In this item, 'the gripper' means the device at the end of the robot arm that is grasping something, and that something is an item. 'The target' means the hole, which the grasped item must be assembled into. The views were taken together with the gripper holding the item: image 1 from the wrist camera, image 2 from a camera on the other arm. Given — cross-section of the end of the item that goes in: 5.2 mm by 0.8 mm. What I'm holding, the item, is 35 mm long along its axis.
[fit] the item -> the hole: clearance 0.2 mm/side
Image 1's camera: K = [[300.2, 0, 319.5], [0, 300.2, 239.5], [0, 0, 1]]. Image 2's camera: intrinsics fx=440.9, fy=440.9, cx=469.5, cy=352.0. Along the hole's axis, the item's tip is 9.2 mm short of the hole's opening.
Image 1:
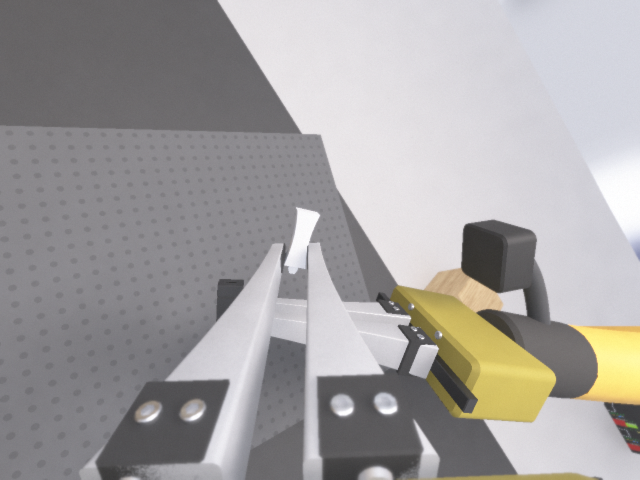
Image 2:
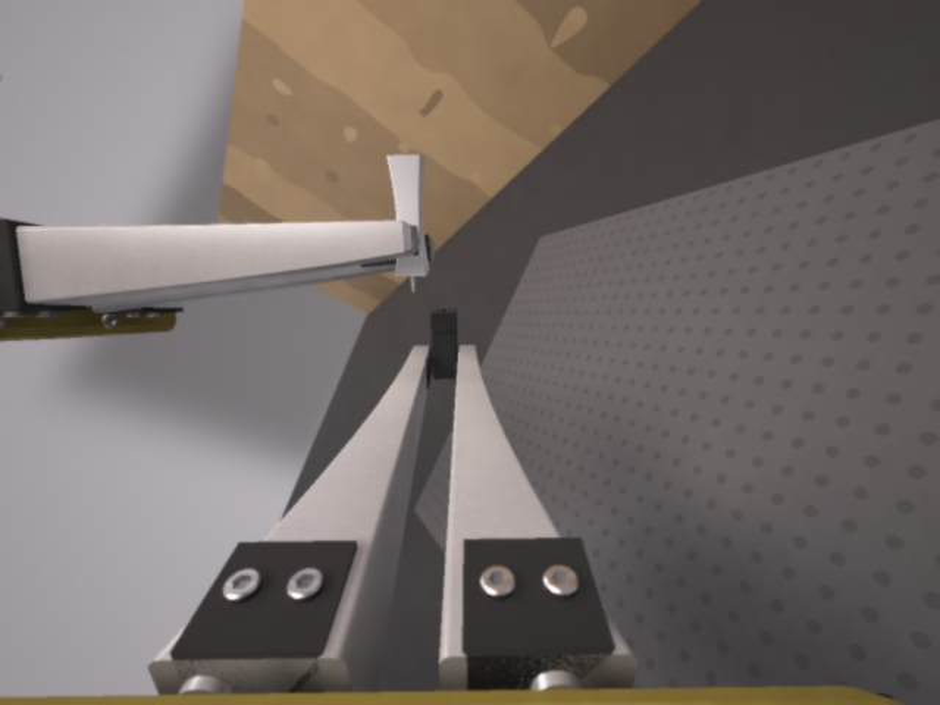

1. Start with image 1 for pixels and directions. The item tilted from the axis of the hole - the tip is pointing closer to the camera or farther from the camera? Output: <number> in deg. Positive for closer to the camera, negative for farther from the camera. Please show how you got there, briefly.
Tip at (291, 273)
30 mm back along its center line: (305, 219)
If it were straight, that would be at (297, 218)
The difference has a component of 0.1 px farther from the camera
At about 0.47 px/mm, that's 0.1 / 0.47 = 0.2 mm
Its tail end leans asin(0.2 / 30) = 0° that way
Answer: 0
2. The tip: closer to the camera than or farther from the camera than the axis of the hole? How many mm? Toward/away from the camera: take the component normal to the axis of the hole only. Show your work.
Image 1: tip at (291, 273), hole at (231, 282)
Image 2: tip at (414, 291), hole at (443, 310)
Let g be the gap along the axis, d the offset away from image 1's camera, and s the offset to the right in image 1
s ≈ 31.6 mm
In image 1 it looks 5.0 mm out along the axis: 0.91 g + 0.42 d - 0.04 s = 5.0
In image 2 it looks -8.2 mm across the axis (right is positive): 0.99 d - 0.1 s = -8.2
Solving: g = 9.2 mm, d = -5.1 mm
Answer: closer, 5.1 mm
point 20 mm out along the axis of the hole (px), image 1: (232, 247)
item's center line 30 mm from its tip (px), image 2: (407, 176)
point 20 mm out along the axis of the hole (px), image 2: (442, 252)
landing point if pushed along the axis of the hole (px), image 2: (415, 323)
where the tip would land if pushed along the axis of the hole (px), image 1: (290, 289)
